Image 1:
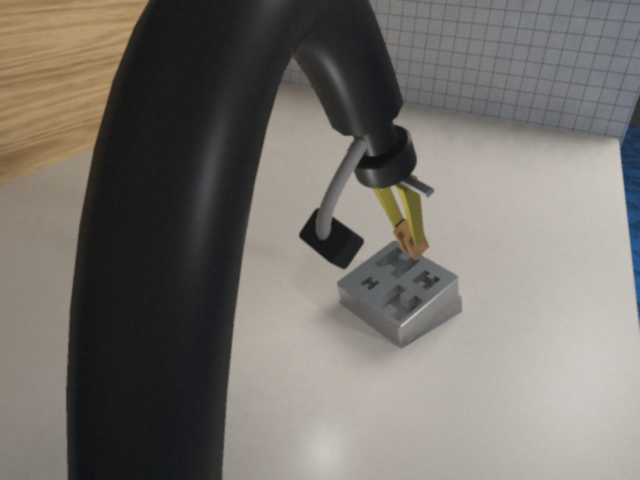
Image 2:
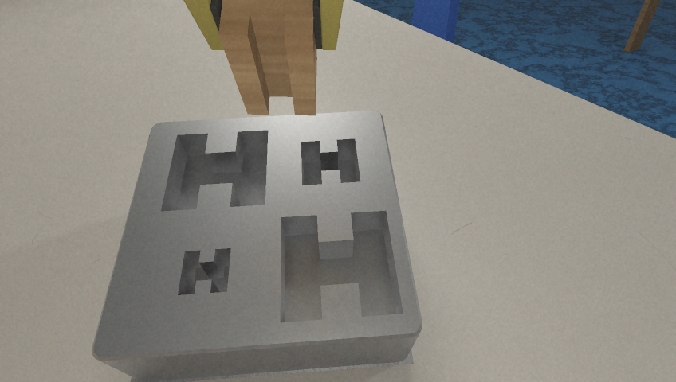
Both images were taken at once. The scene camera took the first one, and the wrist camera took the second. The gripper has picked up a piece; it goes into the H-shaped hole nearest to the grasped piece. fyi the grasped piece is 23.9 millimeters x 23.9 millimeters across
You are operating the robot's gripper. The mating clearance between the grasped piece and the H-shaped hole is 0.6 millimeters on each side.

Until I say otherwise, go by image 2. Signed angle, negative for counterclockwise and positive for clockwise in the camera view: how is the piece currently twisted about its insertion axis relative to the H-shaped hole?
4°
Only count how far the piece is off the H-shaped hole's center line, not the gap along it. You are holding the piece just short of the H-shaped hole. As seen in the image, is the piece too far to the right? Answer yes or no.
No
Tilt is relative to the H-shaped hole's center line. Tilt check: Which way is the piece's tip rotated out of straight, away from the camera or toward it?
The tip is rotated 18° away from the camera.
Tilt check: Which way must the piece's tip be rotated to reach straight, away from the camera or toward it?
The tip must be rotated 18° toward the camera.
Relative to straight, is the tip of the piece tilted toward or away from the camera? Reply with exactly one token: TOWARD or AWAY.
AWAY
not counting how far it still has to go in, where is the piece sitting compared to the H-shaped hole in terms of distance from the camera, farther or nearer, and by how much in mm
farther, 1.9 mm
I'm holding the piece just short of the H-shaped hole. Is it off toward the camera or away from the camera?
It's off away from the camera.
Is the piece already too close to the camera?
No
